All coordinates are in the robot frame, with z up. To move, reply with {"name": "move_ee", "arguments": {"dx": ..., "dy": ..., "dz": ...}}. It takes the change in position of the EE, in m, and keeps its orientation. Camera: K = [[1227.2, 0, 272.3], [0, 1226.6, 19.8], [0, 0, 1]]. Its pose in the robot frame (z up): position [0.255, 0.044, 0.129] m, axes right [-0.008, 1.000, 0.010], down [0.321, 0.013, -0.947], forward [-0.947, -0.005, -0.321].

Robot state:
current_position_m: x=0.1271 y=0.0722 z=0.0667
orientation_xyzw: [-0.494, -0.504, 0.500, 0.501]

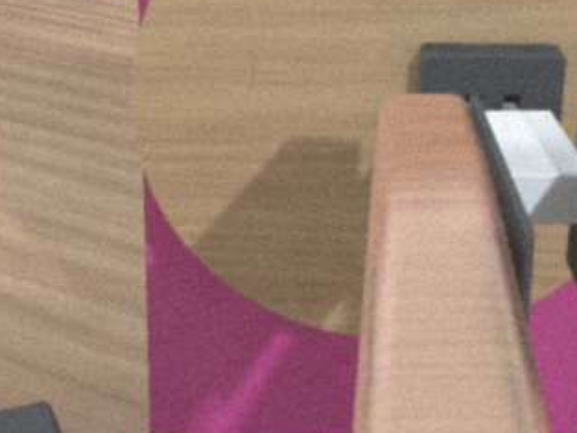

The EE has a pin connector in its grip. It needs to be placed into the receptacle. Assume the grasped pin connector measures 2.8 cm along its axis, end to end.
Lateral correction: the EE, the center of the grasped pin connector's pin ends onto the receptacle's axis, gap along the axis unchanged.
{"name": "move_ee", "arguments": {"dx": 0.0000, "dy": 0.0008, "dz": 0.0000}}
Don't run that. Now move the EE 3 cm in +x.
{"name": "move_ee", "arguments": {"dx": 0.0300, "dy": 0.0000, "dz": 0.0000}}
